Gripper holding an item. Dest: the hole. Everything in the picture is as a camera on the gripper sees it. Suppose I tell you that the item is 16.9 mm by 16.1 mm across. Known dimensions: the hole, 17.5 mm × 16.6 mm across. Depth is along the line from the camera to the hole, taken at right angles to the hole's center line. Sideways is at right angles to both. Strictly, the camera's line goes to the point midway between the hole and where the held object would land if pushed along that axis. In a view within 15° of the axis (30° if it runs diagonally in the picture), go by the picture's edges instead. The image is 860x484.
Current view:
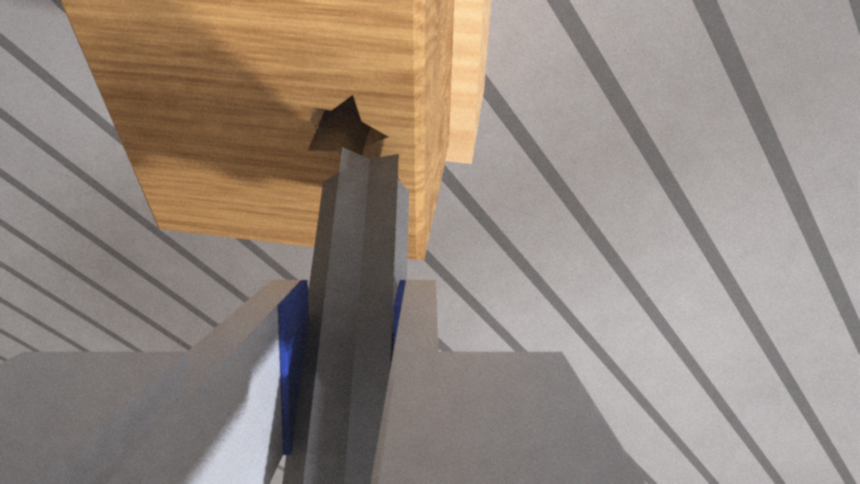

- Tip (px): (367, 176)
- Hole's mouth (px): (341, 132)
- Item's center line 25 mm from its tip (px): (358, 285)
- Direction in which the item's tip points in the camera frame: [0.00, -0.80, 0.60]
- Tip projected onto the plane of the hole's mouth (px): (371, 164)
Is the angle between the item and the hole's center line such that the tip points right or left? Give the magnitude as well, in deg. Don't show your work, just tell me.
10 deg left
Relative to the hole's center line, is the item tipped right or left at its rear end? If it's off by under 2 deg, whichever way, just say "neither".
Right
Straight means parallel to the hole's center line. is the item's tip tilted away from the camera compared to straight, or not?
no
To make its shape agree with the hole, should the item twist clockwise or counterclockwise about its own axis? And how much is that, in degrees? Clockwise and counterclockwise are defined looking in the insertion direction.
27 deg counterclockwise
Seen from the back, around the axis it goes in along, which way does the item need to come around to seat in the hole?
Counterclockwise
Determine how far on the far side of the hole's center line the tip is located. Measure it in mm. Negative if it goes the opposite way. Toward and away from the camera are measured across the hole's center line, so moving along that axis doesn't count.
4.9
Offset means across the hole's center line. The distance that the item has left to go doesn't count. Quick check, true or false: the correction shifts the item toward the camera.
True
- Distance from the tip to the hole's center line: 8.9 mm
